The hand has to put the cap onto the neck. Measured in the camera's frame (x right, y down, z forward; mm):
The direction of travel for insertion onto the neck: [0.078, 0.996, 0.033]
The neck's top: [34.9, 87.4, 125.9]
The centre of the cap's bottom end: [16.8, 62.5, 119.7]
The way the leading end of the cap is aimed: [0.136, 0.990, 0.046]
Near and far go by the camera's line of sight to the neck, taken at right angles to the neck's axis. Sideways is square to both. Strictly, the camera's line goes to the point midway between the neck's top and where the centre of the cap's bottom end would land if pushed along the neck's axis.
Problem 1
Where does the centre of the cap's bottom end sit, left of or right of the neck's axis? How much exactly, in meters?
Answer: left, 0.015 m
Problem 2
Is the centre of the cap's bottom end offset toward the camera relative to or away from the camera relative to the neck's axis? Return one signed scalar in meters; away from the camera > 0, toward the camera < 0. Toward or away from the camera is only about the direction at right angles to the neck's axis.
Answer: -0.008
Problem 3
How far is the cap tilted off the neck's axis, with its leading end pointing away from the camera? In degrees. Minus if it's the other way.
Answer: 1
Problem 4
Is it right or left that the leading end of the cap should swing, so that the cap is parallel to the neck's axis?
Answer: left
